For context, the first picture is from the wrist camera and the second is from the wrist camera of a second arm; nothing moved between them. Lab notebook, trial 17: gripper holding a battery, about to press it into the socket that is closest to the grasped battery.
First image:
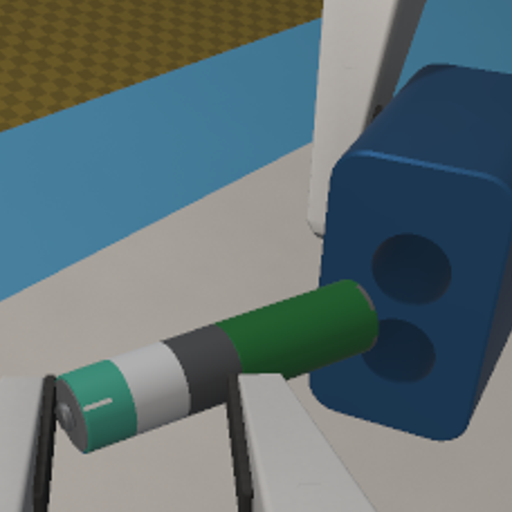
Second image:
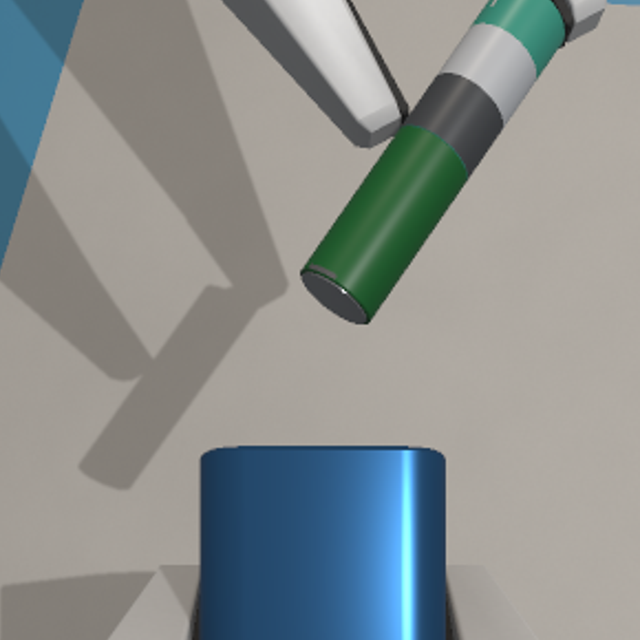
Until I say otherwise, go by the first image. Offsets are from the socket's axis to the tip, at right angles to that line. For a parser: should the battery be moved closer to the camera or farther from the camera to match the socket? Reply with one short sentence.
It should be moved farther from the camera.
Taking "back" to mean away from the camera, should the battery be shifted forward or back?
back
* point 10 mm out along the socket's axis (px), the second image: (318, 394)
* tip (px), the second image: (333, 299)
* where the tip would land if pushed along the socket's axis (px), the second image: (333, 468)
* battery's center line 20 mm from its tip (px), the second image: (423, 169)
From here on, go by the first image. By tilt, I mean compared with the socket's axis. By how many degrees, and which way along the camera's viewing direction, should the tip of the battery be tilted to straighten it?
15° away from the camera
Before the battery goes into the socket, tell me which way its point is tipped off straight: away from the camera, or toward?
Toward
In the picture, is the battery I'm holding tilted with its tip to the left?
No
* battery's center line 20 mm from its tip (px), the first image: (234, 358)
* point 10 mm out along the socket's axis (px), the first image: (390, 301)
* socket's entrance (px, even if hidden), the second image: (318, 472)
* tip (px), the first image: (356, 315)
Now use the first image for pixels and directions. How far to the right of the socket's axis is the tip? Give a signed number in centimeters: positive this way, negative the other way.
-0.3
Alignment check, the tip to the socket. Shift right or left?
right
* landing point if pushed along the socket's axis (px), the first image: (402, 248)
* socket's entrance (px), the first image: (410, 270)
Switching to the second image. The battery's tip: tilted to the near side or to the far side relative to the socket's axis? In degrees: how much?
2° to the near side
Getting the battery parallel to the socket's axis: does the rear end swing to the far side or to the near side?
near side
